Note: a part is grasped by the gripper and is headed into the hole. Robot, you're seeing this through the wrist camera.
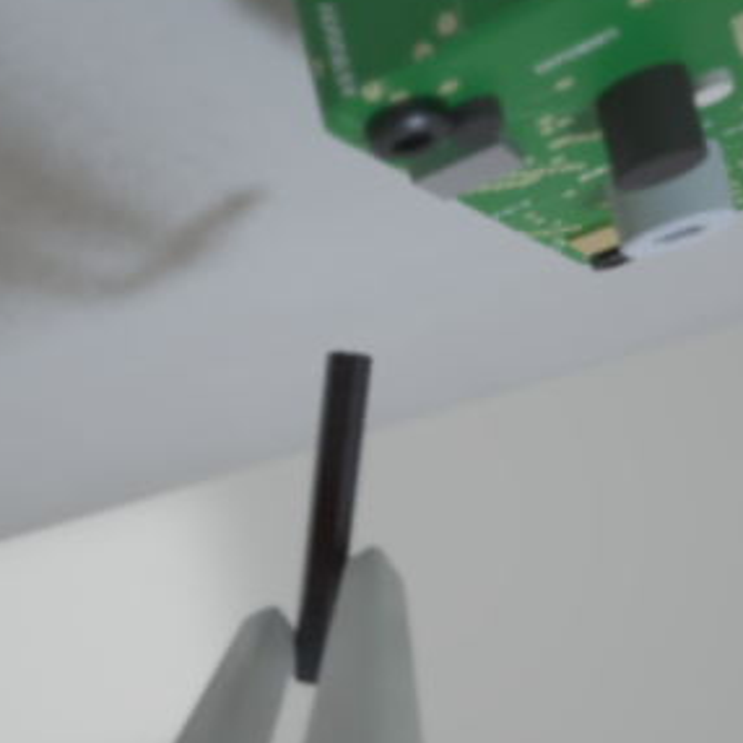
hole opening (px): (678, 237)
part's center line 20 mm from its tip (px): (329, 529)
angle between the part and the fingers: 76.7 degrees
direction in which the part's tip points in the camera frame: [0.12, -0.99, -0.10]
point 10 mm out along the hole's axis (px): (701, 331)
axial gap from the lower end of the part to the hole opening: 1.9 mm
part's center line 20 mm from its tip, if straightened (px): (393, 526)
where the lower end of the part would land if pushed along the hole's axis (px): (345, 336)
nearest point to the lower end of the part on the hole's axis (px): (682, 255)

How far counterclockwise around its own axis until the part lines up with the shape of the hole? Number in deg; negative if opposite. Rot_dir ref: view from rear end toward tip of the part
16.0

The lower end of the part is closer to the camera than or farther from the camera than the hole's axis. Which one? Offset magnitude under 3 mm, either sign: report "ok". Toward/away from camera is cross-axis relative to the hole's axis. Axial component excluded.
ok
